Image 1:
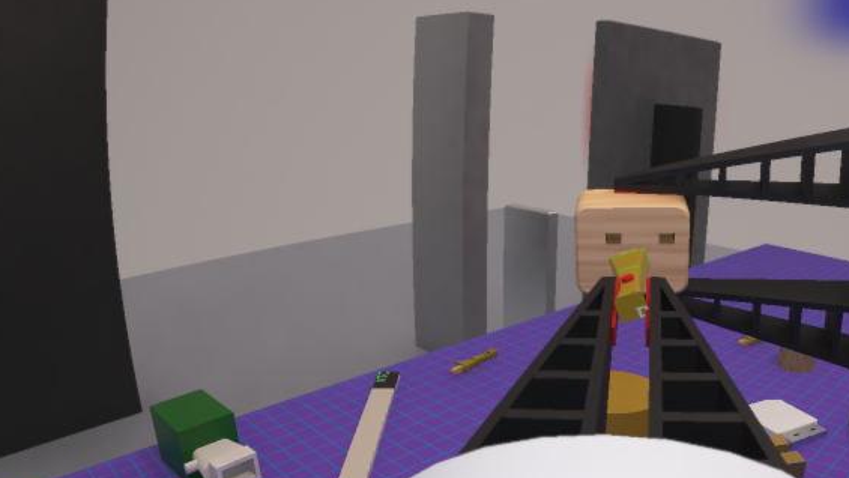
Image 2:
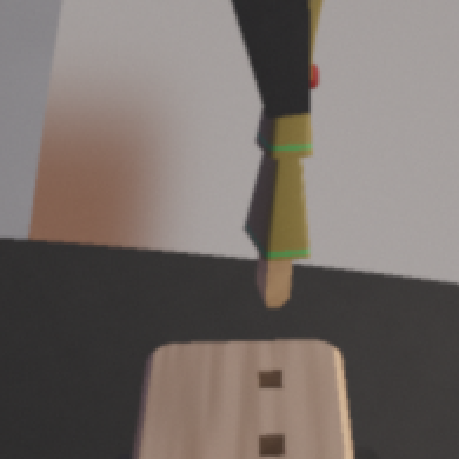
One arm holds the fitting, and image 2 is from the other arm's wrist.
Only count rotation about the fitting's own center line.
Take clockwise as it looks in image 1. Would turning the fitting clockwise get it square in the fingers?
Yes
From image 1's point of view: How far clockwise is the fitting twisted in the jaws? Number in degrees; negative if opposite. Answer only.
-16.7
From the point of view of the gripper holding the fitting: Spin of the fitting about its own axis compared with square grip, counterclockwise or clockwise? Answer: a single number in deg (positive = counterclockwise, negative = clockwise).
+16.7
